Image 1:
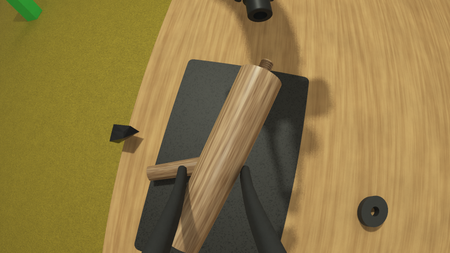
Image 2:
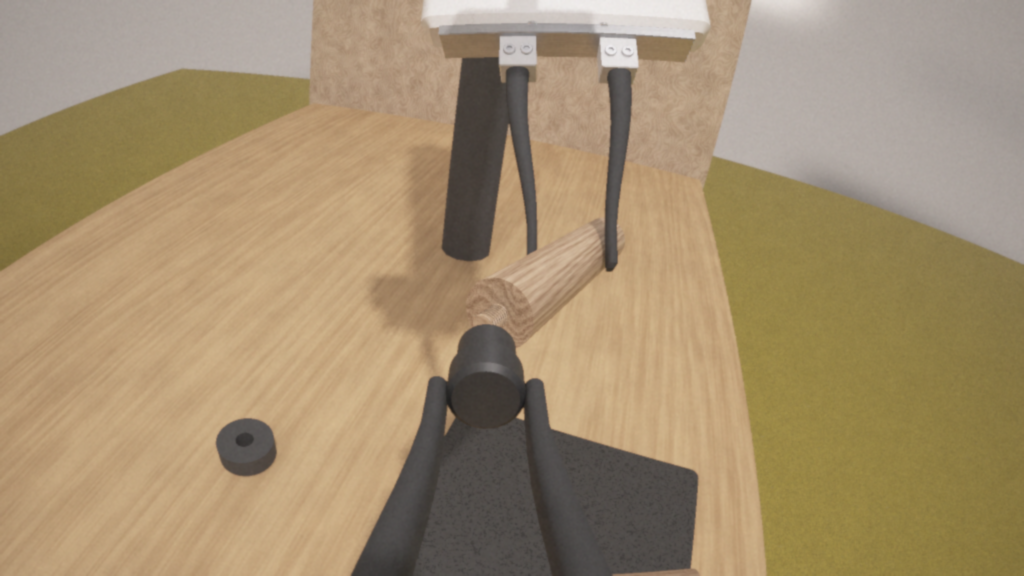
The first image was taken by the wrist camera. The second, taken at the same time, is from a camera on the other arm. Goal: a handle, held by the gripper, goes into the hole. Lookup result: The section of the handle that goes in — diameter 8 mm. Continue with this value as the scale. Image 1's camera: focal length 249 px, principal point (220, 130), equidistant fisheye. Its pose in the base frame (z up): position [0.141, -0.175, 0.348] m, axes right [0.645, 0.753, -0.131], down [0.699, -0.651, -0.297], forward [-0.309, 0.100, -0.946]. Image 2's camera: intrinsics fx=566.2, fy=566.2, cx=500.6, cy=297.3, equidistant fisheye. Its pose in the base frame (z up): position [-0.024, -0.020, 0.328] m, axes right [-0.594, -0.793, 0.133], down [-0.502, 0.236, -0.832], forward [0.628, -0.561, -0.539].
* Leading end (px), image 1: (267, 62)
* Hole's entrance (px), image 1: (260, 15)
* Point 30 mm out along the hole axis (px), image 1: (267, 59)
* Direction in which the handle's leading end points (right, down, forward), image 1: [0.43, -0.90, 0.12]
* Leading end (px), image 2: (482, 325)
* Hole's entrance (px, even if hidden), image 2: (486, 349)
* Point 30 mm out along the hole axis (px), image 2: (487, 302)
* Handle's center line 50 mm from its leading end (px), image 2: (548, 278)
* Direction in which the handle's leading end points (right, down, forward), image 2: [-0.49, 0.33, -0.81]
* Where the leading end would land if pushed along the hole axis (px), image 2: (480, 373)
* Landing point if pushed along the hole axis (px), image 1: (261, 22)
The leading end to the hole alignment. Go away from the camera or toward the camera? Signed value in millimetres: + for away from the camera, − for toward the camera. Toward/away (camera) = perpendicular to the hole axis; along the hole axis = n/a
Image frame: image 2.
-8
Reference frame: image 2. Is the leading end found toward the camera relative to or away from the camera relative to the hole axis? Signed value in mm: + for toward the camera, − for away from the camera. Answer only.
-8
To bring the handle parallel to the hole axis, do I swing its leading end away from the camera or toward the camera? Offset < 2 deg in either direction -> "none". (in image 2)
none
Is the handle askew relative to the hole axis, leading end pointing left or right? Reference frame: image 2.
Left
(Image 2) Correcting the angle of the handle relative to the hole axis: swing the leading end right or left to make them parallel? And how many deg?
Right, 29.9 deg
